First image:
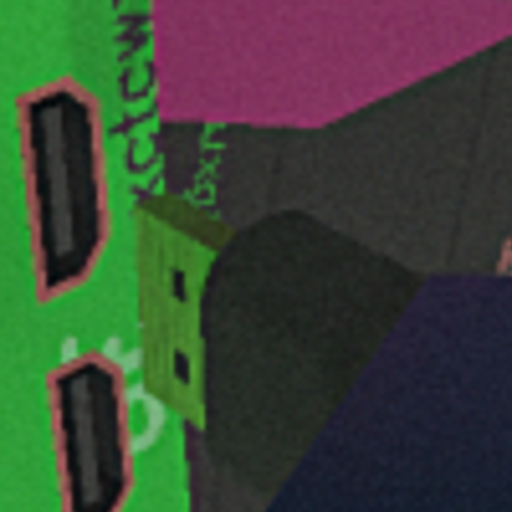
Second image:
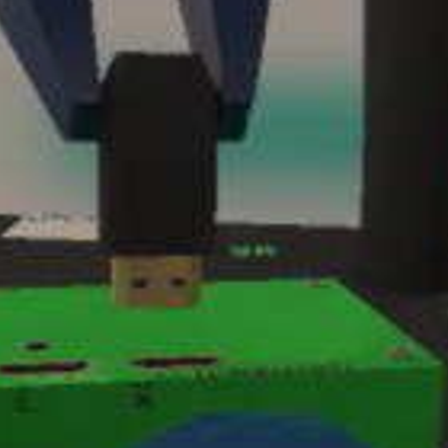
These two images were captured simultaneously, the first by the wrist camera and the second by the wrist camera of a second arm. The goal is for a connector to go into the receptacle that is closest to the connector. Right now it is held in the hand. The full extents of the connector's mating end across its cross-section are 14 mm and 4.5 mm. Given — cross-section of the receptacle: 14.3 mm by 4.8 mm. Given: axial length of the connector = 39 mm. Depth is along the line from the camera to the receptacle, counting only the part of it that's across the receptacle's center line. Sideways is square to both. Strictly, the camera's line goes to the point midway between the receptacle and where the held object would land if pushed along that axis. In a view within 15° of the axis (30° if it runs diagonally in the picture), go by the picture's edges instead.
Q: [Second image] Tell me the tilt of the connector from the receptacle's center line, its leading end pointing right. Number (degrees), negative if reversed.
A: 0
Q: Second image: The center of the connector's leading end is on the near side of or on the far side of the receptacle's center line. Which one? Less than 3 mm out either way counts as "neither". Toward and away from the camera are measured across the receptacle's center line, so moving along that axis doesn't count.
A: neither
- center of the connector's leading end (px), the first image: (163, 285)
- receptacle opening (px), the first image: (66, 185)
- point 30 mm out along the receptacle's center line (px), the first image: (390, 377)
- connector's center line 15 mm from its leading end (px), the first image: (326, 384)
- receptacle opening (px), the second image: (176, 362)
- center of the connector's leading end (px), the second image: (157, 305)
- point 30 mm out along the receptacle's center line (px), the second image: (177, 179)
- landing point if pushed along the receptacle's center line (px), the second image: (156, 363)
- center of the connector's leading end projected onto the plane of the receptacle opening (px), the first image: (69, 227)
